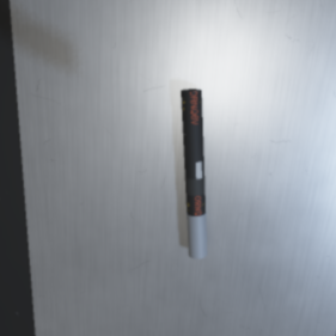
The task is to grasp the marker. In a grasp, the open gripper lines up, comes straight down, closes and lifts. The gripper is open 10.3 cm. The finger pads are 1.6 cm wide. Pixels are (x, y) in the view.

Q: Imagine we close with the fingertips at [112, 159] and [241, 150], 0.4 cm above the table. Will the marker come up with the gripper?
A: Yes
